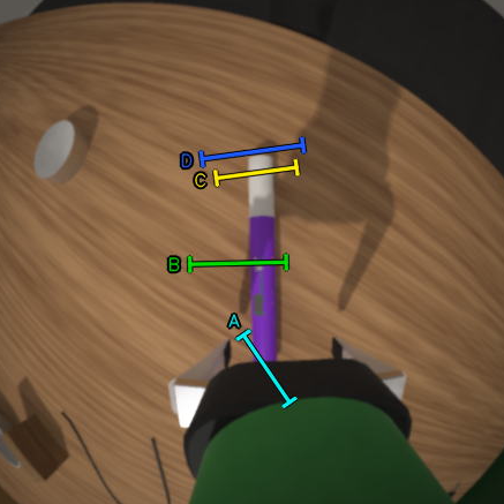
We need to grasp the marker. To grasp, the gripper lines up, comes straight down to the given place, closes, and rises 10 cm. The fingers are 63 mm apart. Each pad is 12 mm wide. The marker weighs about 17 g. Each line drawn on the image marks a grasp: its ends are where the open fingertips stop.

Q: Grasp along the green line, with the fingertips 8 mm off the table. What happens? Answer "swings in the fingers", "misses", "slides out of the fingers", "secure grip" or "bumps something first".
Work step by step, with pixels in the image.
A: Open fingertips: (189, 264) and (286, 262)
Way in: clear.
The fingers overlap it by 8 mm from their tips.
Width at the pads: 15 mm
Once gripped, the pads press on it head-on.
Weight: about 17 g
Center of mass: (262, 264), 1 mm horizontally from the middle of where it's gripped
The pads can hold that.
Answer: secure grip
